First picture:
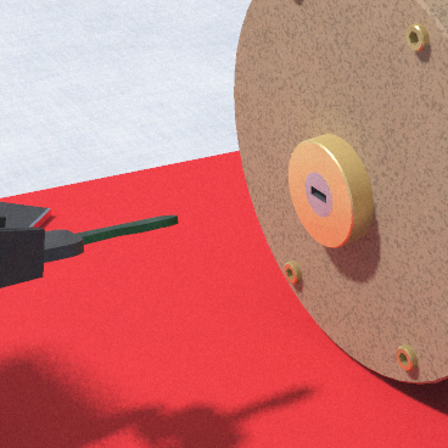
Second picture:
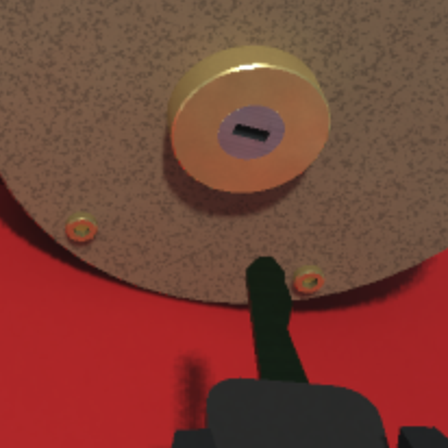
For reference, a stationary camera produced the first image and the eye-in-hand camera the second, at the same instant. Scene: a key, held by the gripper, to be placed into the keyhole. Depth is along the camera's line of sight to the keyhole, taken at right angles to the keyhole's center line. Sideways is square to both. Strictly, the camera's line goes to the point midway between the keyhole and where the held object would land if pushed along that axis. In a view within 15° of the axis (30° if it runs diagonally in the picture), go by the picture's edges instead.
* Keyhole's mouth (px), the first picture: (318, 194)
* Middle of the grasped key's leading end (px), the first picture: (176, 219)
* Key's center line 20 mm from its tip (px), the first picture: (96, 235)
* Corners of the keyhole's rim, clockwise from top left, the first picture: (311, 185), (326, 195), (326, 203), (311, 193)
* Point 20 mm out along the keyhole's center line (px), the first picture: (254, 217)
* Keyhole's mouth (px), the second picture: (251, 132)
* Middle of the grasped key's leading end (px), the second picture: (265, 261)
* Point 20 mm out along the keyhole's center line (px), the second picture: (275, 204)
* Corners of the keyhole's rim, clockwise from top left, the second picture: (236, 123), (270, 131), (265, 142), (231, 133)
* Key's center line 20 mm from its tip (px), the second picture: (282, 361)
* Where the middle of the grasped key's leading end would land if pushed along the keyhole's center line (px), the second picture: (220, 112)
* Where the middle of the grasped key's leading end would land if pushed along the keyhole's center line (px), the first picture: (303, 176)

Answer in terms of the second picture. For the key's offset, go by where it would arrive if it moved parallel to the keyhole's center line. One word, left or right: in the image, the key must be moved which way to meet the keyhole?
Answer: right

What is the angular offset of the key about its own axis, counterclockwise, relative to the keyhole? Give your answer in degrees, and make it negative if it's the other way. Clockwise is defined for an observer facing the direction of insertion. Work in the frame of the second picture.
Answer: +17

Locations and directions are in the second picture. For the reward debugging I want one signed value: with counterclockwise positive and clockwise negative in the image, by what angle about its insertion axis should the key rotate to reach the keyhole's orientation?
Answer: -17°

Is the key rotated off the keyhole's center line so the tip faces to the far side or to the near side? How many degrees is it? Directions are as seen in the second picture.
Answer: Far side, 7°

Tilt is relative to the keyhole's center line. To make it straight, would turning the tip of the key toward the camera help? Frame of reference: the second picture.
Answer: Yes

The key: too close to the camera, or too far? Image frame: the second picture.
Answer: Too close

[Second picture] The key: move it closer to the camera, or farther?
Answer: Farther

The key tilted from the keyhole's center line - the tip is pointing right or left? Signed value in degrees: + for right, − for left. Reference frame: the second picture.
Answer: +5

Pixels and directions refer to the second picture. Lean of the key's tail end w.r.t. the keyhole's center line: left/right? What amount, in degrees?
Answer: Left, 5°
